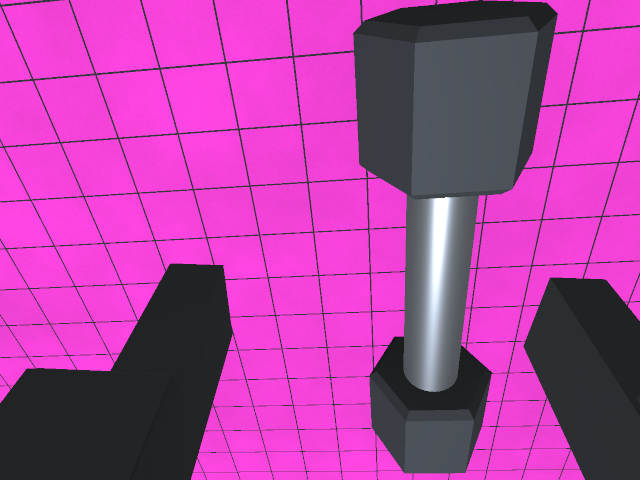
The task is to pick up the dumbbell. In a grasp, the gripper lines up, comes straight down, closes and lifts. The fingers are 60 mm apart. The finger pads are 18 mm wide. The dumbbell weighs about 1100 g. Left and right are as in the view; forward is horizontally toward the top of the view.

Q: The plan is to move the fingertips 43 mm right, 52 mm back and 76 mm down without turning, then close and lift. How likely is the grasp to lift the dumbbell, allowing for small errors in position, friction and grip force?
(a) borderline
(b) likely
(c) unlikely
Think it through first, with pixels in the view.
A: Open fingertips: [388, 275] and [538, 280]
Their height above the table: 18 mm
Way in: clear.
The fingers overlap it by 18 mm from their tips.
Width at the pads: 24 mm
Once gripped, the pads press on it head-on.
Weight: about 1100 g
Center of mass: [435, 284], 1 mm horizontally from the middle of where it's gripped
The pads can hold that.
Answer: b

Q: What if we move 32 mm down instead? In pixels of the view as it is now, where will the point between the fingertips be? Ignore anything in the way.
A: [371, 222]

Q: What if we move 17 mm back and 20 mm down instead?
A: [369, 304]

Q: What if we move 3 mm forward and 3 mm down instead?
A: [380, 281]

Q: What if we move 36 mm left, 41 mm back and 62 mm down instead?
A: [262, 272]

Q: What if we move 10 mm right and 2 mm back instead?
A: [432, 315]

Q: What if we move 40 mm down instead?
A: [369, 206]

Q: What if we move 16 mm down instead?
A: [375, 259]
